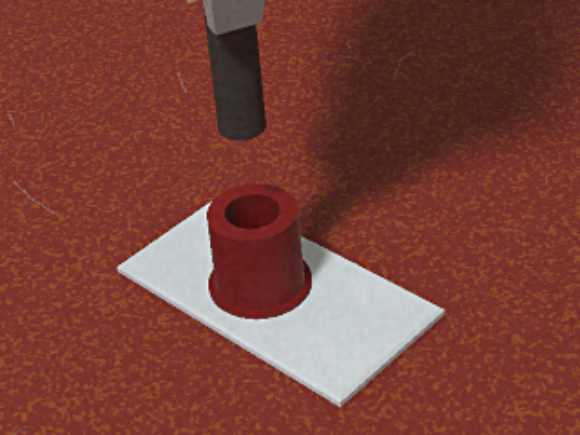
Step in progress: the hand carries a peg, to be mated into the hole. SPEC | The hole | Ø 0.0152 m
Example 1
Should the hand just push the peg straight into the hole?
Yes. It's lined up and straight, so guide it straight in.
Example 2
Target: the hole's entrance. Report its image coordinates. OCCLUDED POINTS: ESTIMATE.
[252, 211]
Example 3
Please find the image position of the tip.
[242, 128]
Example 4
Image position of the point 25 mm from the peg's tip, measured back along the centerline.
[233, 46]
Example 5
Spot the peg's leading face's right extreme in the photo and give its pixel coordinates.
[264, 126]
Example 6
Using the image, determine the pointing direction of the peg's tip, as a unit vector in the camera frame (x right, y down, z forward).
[0.11, 0.89, 0.43]
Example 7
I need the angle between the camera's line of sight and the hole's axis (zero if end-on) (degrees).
53.1 degrees
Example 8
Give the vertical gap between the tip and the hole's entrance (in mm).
27 mm
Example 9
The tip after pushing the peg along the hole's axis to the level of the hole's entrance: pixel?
[251, 210]
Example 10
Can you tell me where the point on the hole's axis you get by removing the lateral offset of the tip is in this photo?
[243, 128]
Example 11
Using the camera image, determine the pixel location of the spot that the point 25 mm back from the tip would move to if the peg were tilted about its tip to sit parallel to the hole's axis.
[233, 46]
